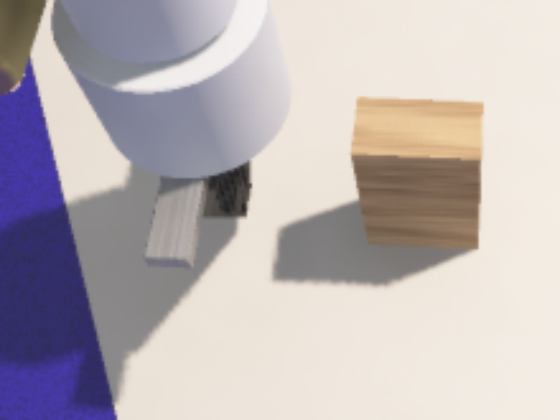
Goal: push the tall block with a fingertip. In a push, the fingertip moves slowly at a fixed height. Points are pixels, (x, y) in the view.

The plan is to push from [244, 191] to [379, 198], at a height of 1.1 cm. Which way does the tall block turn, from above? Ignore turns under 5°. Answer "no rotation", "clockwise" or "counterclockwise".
no rotation
